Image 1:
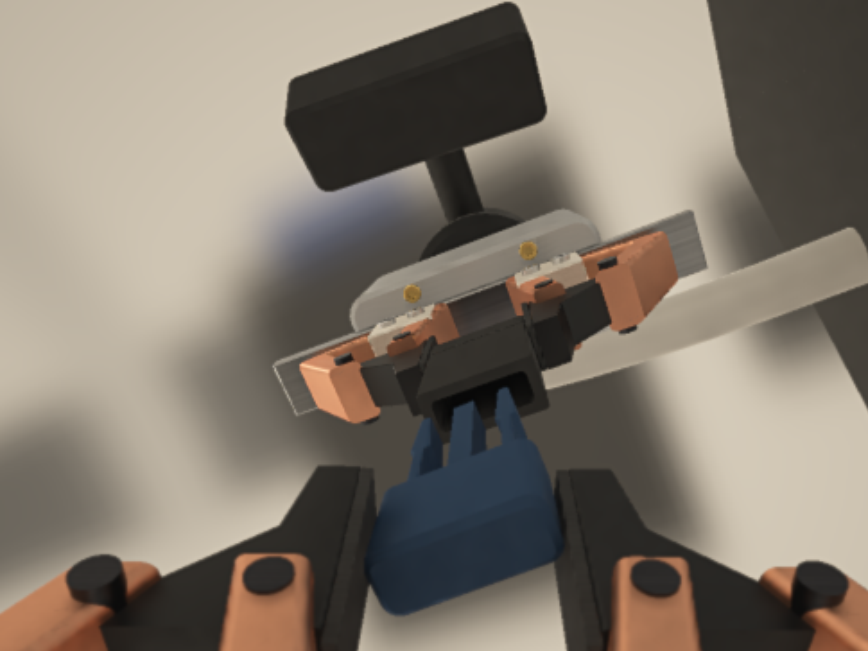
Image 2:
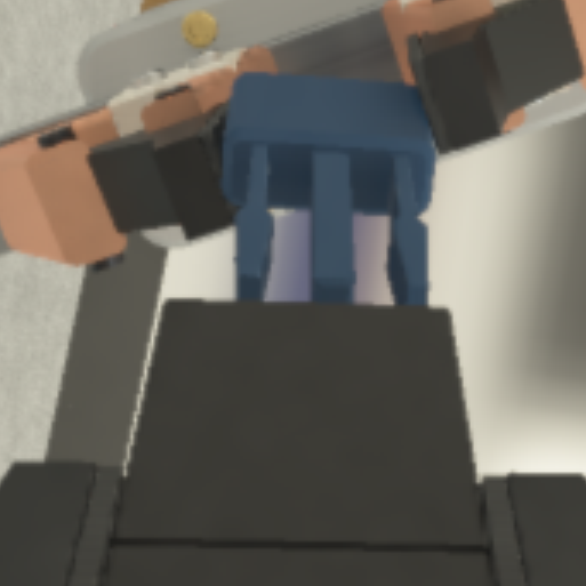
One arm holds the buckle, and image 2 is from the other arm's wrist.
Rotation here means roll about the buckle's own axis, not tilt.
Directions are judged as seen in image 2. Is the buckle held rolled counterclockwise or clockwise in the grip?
clockwise

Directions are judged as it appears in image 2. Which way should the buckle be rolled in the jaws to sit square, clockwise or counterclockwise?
counterclockwise

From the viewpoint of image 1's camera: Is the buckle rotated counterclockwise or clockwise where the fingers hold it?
counterclockwise
